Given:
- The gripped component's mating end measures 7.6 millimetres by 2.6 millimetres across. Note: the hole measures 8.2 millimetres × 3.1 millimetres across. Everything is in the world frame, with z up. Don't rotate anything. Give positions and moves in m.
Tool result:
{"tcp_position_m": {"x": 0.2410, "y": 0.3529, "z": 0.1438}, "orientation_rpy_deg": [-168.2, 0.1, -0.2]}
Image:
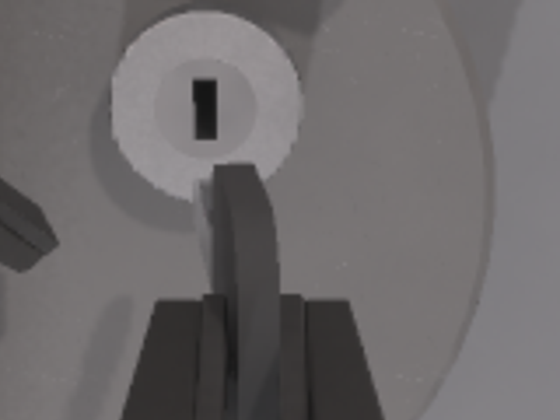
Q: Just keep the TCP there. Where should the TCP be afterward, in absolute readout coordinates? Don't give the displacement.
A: {"x": 0.2410, "y": 0.3529, "z": 0.1438}
